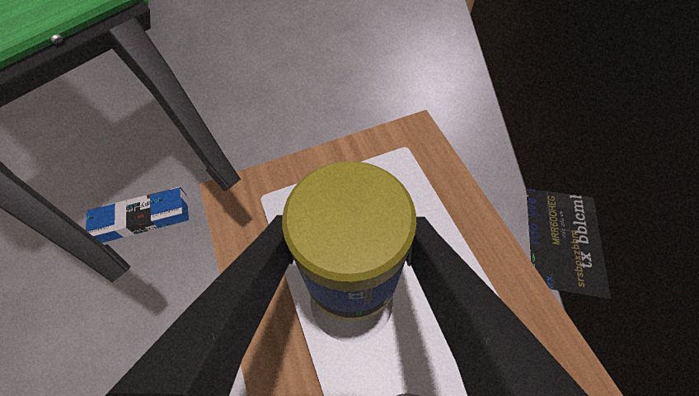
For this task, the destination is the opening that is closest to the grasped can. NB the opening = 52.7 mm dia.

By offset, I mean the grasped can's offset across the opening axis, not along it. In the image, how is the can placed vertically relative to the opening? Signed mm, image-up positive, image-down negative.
+2 mm
